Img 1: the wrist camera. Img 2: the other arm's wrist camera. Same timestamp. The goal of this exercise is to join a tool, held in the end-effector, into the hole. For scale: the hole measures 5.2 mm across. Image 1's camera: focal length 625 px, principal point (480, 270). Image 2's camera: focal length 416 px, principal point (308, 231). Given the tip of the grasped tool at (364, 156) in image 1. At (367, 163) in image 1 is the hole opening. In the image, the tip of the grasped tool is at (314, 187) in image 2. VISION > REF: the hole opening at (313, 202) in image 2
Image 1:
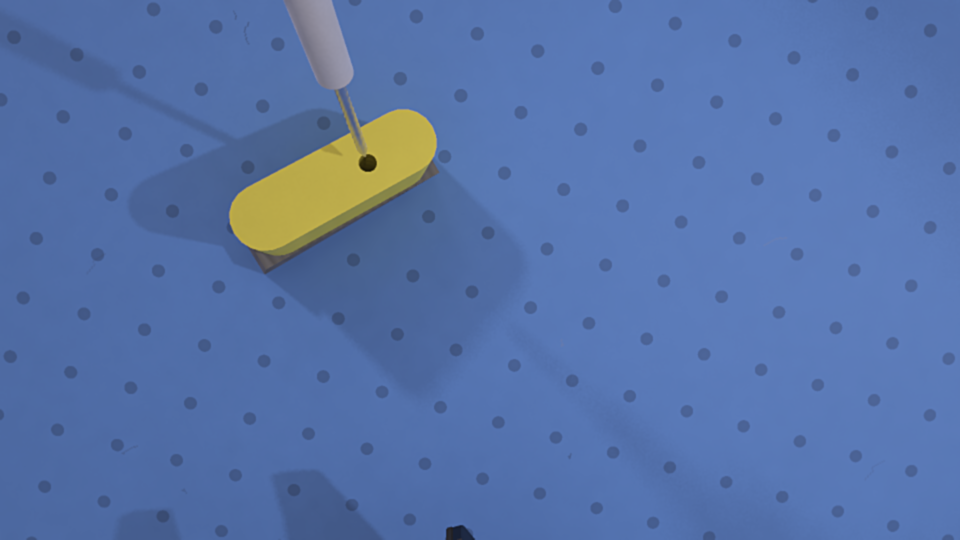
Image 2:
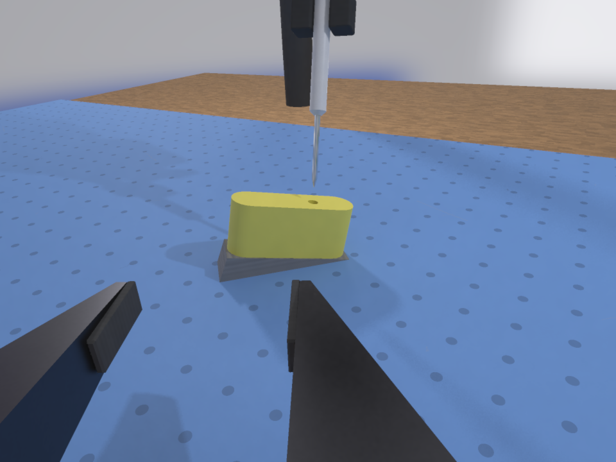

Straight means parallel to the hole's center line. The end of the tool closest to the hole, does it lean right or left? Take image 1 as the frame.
It leans right.

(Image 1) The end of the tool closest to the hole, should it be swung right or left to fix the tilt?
It should be swung left.

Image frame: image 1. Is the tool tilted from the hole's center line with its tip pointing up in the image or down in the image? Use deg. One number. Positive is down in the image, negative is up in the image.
16

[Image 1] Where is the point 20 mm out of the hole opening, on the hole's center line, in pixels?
(369, 147)

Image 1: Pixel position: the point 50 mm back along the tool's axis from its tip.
(320, 33)

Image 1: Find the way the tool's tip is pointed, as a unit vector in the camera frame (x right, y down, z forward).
[0.00, 0.31, 0.95]

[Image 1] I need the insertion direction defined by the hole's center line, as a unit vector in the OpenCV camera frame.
[-0.19, 0.03, 0.98]

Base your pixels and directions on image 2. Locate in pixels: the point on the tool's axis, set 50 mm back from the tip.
(319, 84)

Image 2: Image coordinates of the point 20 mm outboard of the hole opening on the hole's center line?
(319, 164)

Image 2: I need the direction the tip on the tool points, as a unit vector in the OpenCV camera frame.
[-0.05, 0.99, 0.11]

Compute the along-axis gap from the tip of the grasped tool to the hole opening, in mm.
7.7 mm

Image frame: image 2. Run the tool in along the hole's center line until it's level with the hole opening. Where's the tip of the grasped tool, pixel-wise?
(311, 201)

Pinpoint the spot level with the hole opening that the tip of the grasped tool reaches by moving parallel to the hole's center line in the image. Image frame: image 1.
(364, 162)

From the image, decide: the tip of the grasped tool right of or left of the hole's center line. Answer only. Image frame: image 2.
left
